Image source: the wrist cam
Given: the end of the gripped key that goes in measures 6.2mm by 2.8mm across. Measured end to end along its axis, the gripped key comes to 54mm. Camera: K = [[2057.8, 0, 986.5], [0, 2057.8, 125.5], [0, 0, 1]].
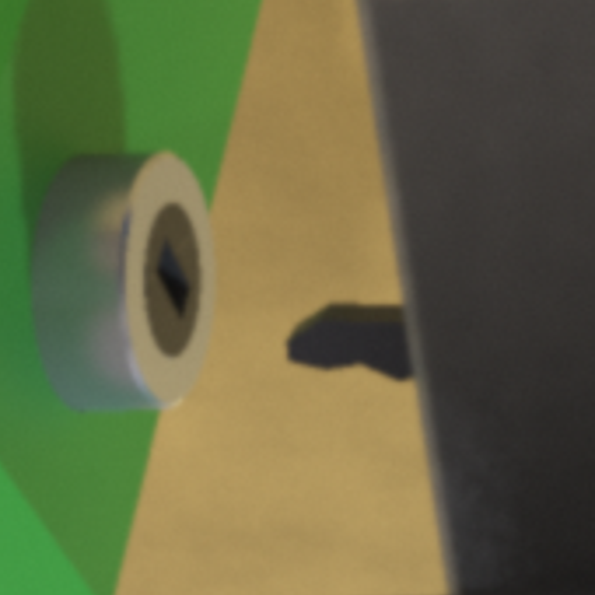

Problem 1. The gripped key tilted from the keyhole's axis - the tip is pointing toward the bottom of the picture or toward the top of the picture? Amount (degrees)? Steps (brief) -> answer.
Tip at (292, 342)
10 mm back along its center line: (415, 347)
If it were straight, that would be at (416, 339)
The difference has a component of 7.8 px toward the bottom of the picture
At about 12.38 px/mm, that's 7.8 / 12.38 = 0.6 mm
Its rear end leans asin(0.6 / 10) = 3° that way, so its tip points toward the top of the picture
Answer: up, 3°

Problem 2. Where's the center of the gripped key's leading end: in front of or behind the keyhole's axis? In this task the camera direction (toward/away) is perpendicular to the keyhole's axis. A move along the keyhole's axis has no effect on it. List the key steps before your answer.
Tip at (292, 342), keyhole at (173, 279)
Gap along the axis ≈ 7.3 mm
Pushed straight in, it lands at (200, 345)
Its miss has a component of 28.1 px away from the viewer
Scale that way ≈ 4.49 px/mm
Offset = 28.1 / 4.49 = 6.3 mm
Answer: behind

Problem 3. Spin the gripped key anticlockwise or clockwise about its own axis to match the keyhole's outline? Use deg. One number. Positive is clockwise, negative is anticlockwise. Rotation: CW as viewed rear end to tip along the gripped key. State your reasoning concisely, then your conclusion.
Across its tip, its midline runs from (291, 333) to (293, 352)
Matched to the keyhole, that would run from (289, 336) to (295, 349)
So it's rolled about 25° clockwise
Answer: -25

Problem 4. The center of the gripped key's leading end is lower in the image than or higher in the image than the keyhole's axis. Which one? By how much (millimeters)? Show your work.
Tip at (292, 342), keyhole at (173, 279)
Gap along the axis ≈ 7.3 mm
Pushed straight in, it lands at (200, 345)
Its miss has a component of 66.6 px toward the bottom of the picture
Scale that way ≈ 12.62 px/mm
Offset = 66.6 / 12.62 = 5.3 mm
Answer: lower, 5.3 mm

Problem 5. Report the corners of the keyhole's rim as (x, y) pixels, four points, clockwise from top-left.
(164, 236), (190, 286), (181, 322), (155, 272)

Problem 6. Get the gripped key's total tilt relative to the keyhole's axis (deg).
4°
